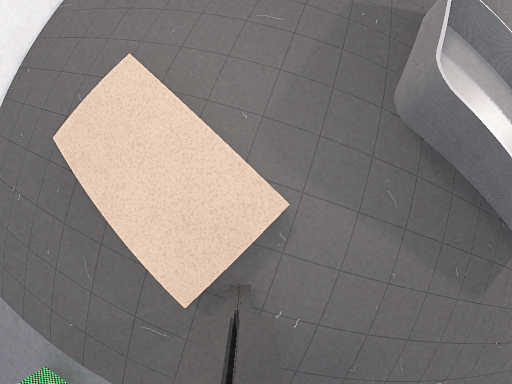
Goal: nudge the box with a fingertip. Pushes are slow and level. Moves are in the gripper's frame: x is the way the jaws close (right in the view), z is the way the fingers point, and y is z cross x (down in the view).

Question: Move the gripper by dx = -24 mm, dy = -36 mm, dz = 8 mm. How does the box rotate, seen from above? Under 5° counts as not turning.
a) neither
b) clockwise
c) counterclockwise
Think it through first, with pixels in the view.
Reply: The push goes from (240, 296) to (200, 238).
In the view, it goes mostly up.
The center of mass is at (153, 168). Projected to the push's height, it's at (158, 170).
The push's line passes through the center of mass.
Pushing up, through the center of mass, slides it with almost no turn.
Answer: a

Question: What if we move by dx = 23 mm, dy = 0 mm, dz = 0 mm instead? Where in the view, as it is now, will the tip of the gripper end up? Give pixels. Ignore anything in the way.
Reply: (278, 295)

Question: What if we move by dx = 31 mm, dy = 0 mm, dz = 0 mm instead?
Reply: (290, 295)

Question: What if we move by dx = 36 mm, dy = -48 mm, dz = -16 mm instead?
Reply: (305, 227)
